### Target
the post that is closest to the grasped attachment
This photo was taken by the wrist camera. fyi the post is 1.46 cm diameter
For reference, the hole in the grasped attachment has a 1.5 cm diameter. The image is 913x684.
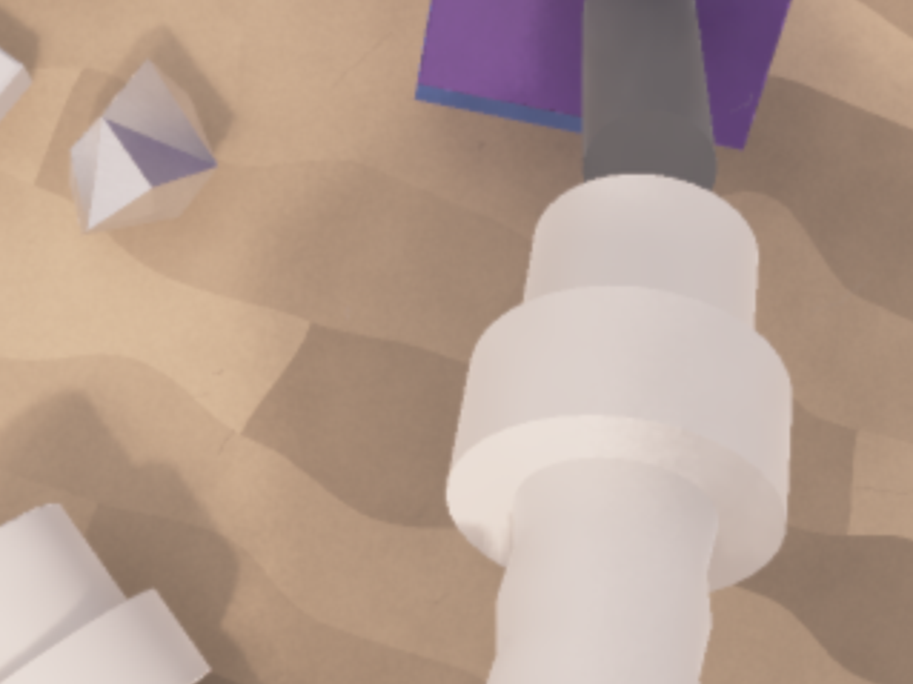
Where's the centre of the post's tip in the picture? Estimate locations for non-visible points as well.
(649, 170)

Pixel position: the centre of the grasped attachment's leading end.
(645, 252)

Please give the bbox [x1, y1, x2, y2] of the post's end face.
[583, 109, 716, 228]

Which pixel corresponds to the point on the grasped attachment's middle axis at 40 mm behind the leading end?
(603, 618)

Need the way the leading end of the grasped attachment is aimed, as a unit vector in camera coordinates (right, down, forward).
[0.11, -0.82, 0.57]

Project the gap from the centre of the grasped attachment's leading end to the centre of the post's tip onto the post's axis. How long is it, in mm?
22 mm

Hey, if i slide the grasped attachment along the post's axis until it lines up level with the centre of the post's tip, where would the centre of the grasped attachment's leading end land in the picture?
(639, 143)

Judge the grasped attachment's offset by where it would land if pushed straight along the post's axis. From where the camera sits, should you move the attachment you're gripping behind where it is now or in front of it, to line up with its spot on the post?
Behind

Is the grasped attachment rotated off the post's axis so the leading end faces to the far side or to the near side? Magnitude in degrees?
near side, 15.7°

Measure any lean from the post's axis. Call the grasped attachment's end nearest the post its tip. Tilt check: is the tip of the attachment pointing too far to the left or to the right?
right
